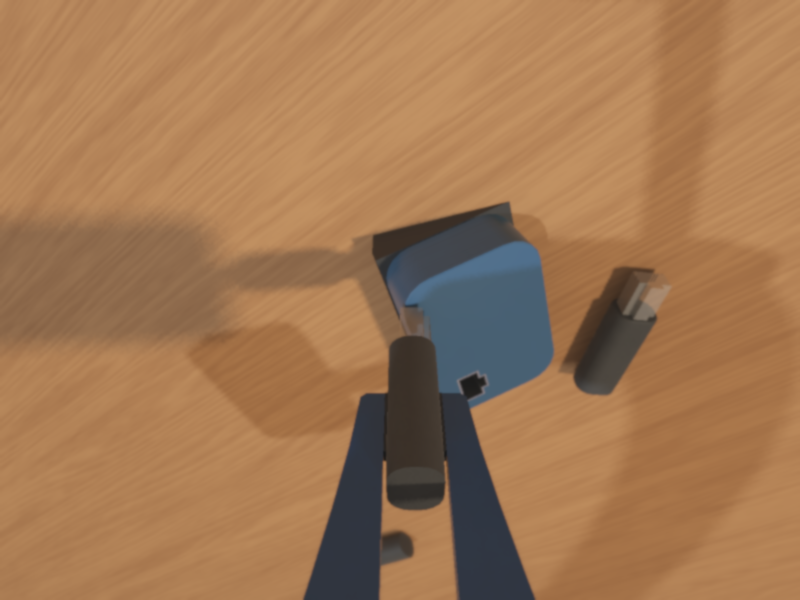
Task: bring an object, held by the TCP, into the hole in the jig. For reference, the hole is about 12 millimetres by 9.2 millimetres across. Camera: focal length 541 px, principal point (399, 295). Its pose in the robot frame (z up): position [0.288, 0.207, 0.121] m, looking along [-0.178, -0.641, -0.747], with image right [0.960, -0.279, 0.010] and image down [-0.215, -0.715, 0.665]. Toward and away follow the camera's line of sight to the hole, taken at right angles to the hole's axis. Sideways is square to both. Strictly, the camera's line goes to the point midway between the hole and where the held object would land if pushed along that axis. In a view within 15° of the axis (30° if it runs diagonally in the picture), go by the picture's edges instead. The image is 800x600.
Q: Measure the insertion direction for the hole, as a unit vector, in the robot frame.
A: [-0.31, 0.00, -0.95]

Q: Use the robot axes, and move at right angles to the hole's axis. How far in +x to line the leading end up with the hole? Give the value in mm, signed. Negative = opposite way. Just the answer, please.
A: 11

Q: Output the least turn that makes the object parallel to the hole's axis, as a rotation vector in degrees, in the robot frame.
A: [4, 17, -1]

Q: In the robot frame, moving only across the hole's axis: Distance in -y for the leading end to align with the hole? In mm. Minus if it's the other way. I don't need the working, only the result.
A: 42

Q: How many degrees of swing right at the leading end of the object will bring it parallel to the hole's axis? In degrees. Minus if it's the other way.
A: -17

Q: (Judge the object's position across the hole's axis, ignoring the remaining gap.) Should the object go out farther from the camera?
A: Yes

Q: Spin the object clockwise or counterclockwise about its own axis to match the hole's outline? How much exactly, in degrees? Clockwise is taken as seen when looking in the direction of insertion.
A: 17° counterclockwise

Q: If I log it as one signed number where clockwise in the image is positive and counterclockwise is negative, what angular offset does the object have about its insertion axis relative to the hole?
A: 17°

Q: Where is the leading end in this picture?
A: (411, 321)

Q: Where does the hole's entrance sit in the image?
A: (471, 386)

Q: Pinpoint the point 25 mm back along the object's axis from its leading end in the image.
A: (412, 382)

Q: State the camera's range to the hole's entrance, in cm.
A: 19.6 cm

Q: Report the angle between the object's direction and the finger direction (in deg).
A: 0

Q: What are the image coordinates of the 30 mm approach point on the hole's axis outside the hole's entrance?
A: (510, 453)

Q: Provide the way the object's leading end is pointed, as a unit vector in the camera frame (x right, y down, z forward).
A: [0.00, -0.61, 0.79]

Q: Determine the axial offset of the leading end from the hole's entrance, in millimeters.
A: 1

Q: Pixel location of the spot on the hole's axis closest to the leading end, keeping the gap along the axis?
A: (472, 389)

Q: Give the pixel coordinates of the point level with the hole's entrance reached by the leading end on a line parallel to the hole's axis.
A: (409, 319)

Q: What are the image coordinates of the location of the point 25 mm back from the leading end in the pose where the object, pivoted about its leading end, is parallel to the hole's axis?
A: (441, 378)
